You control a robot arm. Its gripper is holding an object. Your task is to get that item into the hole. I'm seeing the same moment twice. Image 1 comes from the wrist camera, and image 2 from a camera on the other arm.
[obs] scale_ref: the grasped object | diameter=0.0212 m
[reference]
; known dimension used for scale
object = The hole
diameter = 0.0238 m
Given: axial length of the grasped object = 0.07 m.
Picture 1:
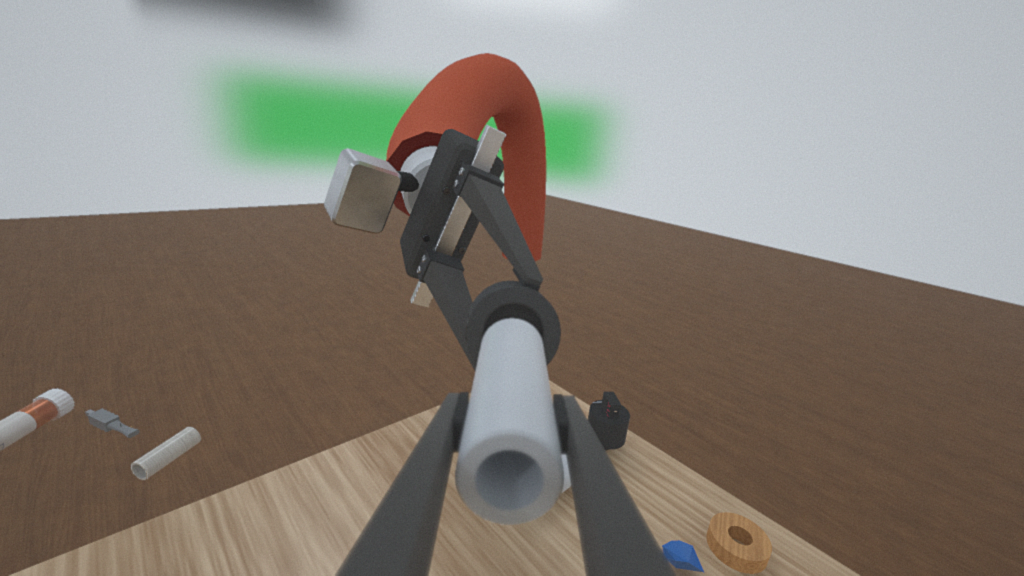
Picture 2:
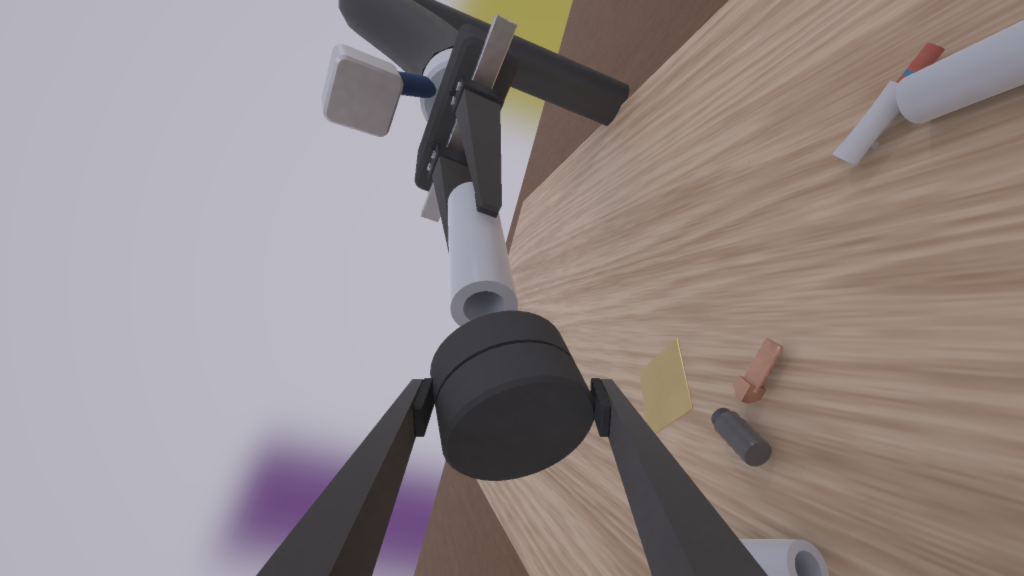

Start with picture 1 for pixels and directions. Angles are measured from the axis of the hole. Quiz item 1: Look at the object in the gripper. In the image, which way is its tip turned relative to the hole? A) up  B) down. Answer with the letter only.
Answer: A
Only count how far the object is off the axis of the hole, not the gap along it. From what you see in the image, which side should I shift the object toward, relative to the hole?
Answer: The right
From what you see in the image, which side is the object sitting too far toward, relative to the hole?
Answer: The left
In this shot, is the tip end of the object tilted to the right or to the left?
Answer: It's tilted to the right.
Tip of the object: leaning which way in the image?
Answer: Right
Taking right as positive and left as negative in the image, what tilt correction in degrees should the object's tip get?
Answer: -4°
